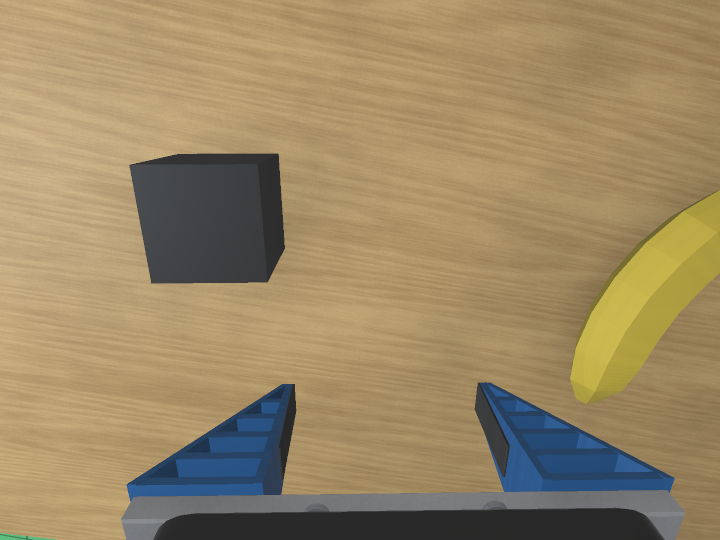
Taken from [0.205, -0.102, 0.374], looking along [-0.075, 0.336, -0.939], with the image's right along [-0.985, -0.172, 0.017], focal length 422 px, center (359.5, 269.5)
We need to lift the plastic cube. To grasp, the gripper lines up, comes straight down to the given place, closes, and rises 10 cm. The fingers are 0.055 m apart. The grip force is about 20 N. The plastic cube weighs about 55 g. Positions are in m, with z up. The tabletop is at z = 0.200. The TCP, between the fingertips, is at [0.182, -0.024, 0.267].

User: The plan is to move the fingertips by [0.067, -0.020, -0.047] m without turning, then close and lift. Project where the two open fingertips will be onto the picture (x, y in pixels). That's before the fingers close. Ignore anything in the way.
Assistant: [141, 252] and [286, 251]

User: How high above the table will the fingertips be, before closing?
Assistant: 0.020 m

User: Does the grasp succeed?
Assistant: Yes
